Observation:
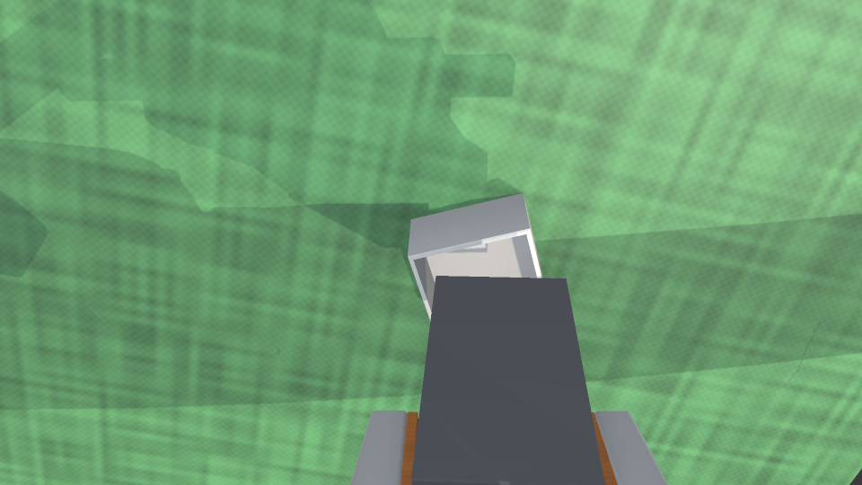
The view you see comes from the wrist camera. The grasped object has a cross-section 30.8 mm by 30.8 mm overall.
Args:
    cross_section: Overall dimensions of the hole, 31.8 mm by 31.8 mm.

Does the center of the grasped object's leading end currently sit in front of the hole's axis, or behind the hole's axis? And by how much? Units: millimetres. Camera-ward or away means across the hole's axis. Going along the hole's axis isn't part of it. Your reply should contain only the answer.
6.8 mm in front
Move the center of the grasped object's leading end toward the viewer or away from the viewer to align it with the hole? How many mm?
6.8 mm away
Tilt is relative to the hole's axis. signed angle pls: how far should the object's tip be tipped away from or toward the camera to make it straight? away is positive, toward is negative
-3°
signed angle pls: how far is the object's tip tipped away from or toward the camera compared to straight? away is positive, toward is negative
+3°
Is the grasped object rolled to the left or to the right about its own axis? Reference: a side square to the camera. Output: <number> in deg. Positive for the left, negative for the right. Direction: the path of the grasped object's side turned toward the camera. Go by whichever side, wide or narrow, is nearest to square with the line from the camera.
-3
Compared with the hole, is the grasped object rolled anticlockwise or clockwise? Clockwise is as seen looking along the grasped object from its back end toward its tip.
Clockwise
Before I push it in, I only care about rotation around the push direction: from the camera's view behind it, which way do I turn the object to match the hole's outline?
Counterclockwise
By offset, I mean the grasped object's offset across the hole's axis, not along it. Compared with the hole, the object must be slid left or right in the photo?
Left
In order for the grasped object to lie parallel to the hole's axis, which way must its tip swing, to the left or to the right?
Left
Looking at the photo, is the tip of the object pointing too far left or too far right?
It's pointing too far right.
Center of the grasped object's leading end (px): [498, 329]
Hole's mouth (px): [482, 293]
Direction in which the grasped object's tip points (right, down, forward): [0.07, -0.48, 0.88]
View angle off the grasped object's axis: 35 degrees
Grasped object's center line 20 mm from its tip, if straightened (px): [504, 384]
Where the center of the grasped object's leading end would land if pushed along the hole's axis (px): [493, 272]
